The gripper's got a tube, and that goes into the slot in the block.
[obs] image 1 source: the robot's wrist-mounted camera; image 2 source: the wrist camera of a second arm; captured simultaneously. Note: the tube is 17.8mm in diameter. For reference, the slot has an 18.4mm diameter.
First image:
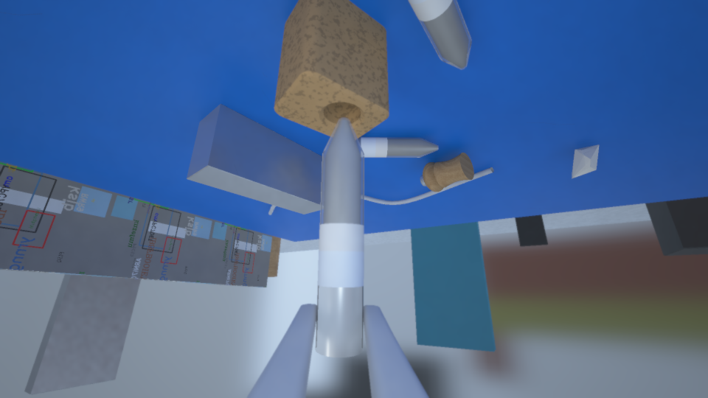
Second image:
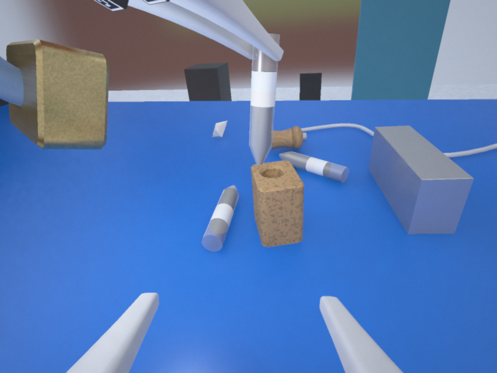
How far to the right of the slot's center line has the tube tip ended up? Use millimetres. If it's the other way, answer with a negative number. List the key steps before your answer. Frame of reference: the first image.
Tip at x=344, y=119, slot at x=342, y=117
Gap along the axis ≈ 11.2 mm
Pushed straight in, it lands at x=344, y=98
Its miss has a component of 2.1 px to the right
Scale that way ≈ 2.13 px/mm
Offset = 2.1 / 2.13 = 1.0 mm
Answer: +1.0
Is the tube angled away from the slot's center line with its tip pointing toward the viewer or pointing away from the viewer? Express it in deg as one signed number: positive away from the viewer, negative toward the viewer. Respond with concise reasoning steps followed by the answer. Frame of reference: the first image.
Tip at x=344, y=119
50 mm back along its center line: x=341, y=235
If it were straight, that would be at x=340, y=232
The difference has a component of 4.4 px away from the viewer
At about 0.58 px/mm, that's 4.4 / 0.58 = 7.6 mm
Its back end leans asin(7.6 / 50) = 9° that way, so its tip points toward the viewer
Answer: -9
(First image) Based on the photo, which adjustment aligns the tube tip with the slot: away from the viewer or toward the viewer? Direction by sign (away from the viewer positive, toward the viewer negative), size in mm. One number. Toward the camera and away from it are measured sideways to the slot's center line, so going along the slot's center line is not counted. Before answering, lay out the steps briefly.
The first image: tip at x=344, y=119, slot at x=342, y=117
The second image: tip at x=259, y=164, slot at x=272, y=171
Let g be the gap along the axis, d the offset away from the first image's camera, and s the offset to the right in the first image
s ≈ 1.0 mm
In the first image it looks 1.2 mm out along the axis: 0.81 g + 0.58 d = 1.2
In the second image it looks -10.1 mm across the axis (right is positive): 0.7 d - 0.72 s = -10.1
Solving: g = 11.1 mm, d = -13.4 mm
Answer: +13.4
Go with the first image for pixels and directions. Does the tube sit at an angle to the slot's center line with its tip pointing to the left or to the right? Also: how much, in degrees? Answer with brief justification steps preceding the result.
Tip at x=344, y=119
50 mm back along its center line: x=341, y=235
If it were straight, that would be at x=340, y=232
The difference has a component of 1.0 px to the right
At about 2.58 px/mm, that's 1.0 / 2.58 = 0.4 mm
Its back end leans asin(0.4 / 50) = 0° that way
Answer: 0°
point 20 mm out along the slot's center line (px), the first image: x=340, y=153
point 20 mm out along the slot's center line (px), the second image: x=271, y=149
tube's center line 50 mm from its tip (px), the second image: x=262, y=99
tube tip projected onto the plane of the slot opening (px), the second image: x=260, y=177
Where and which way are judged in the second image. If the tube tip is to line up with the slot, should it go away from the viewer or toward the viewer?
away
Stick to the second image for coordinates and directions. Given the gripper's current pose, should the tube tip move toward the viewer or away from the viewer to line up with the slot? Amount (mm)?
away, 8.8 mm
